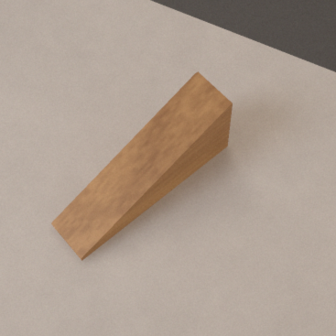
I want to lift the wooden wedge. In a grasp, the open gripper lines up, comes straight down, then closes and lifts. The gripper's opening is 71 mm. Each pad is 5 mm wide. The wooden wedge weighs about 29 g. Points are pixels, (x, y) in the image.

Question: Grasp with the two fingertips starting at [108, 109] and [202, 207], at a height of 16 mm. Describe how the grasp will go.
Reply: It's held firmly, and lifts cleanly.
